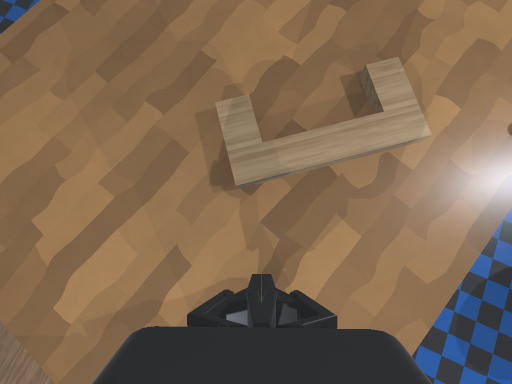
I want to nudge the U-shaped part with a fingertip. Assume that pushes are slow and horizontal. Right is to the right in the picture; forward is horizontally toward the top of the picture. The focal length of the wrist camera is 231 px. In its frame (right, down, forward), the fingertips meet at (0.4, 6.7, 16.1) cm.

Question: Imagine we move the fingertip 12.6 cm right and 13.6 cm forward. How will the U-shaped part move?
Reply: It slides, and turns counterclockwise by about 15° (seen from above).

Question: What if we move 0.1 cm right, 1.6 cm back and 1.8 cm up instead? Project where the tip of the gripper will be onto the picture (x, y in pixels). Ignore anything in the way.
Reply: (263, 321)
